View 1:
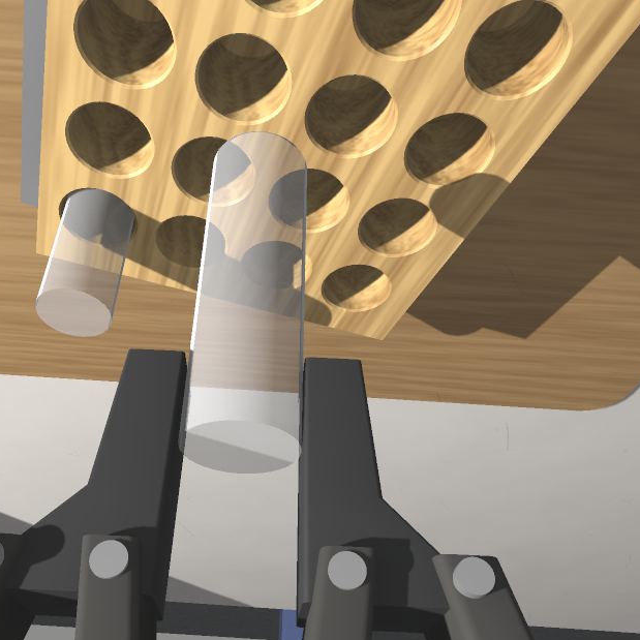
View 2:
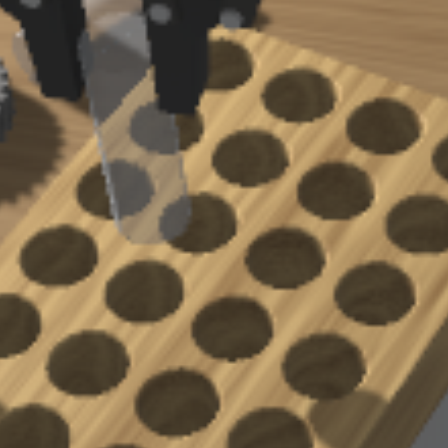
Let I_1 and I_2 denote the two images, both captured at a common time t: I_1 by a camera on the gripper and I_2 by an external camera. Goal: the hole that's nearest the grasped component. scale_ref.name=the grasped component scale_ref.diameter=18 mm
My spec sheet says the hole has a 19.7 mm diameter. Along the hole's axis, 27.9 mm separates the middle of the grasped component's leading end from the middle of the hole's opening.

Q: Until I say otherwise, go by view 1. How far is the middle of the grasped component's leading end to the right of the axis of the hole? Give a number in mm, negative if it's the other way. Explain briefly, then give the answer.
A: Tip at (260, 167), hole at (243, 82)
Gap along the axis ≈ 27.9 mm
Pushed straight in, it lands at (266, 83)
Its miss has a component of 23.0 px to the right
Scale that way ≈ 4.65 px/mm
Offset = 23.0 / 4.65 = 4.9 mm
=> 4.9
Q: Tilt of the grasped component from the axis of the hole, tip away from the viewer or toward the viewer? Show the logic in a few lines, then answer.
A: If it were straight, the grasped component would be seen about 38° from end-on
It's seen about 41° from end-on
Its back end leans 41 - 38 = 3° away from the viewer, so its tip points toward the viewer
=> Toward
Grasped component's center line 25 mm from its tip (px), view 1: (253, 267)
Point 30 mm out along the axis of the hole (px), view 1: (233, 173)
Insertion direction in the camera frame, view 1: [0.04, -0.84, 0.54]
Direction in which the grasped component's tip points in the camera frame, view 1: [0.04, -0.87, 0.50]
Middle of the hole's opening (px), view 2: (146, 291)
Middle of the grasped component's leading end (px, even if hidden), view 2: (153, 218)
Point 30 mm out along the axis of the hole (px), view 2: (132, 209)
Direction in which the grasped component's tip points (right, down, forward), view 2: [0.06, 0.63, 0.78]
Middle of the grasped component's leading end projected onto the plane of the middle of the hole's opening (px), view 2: (165, 294)
